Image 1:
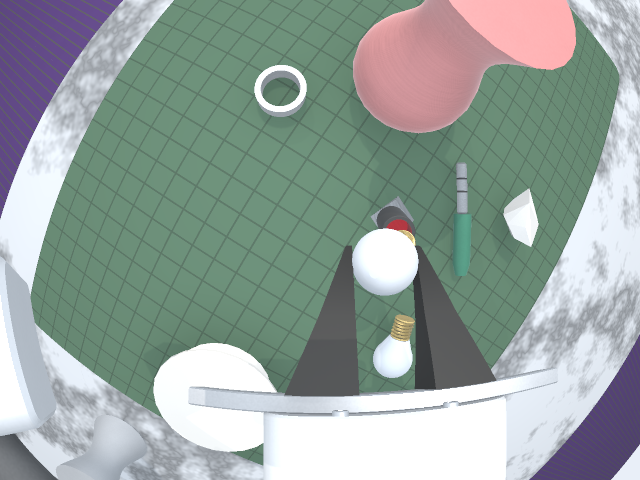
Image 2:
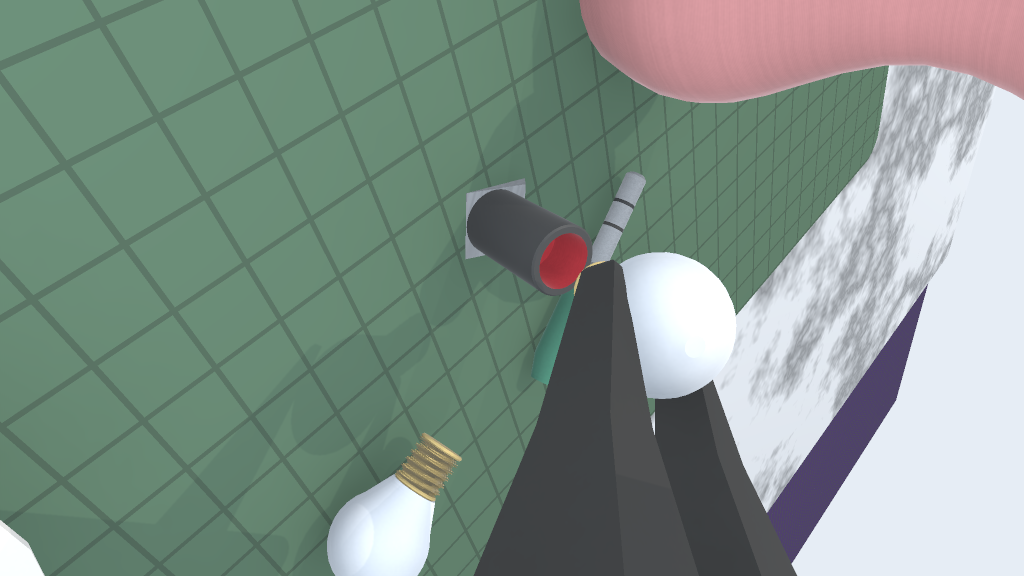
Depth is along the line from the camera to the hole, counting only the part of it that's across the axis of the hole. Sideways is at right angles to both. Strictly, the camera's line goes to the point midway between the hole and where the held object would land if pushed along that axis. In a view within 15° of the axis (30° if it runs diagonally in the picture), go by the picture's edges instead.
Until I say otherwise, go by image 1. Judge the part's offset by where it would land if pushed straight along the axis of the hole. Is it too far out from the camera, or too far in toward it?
Too far out from the camera, 0.9 mm.
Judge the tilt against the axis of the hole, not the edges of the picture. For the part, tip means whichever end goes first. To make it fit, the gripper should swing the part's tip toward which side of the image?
Left
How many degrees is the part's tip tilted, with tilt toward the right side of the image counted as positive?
20°
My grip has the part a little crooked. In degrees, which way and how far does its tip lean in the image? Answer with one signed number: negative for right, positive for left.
-20°
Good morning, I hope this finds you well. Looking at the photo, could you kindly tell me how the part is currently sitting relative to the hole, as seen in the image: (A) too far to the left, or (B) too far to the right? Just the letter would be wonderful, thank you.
A
